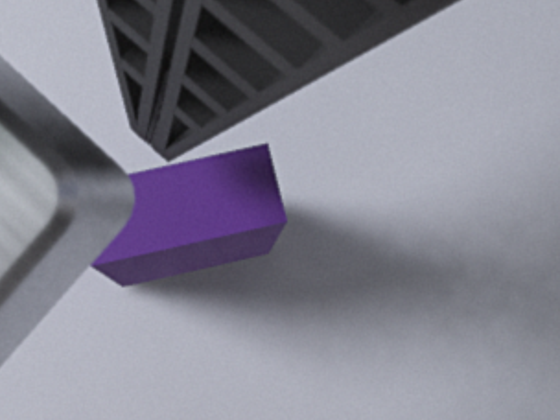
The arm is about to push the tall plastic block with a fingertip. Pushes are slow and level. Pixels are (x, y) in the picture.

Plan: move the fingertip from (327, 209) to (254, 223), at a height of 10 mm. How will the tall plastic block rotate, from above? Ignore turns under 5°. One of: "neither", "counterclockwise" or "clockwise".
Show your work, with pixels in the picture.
In the picture, it goes mostly left.
The center of mass is at (185, 224). Projected to the push's height, it's at (188, 236).
The push's line passes through the center of mass.
Pushing left, through the center of mass, slides it with almost no turn.
Answer: neither
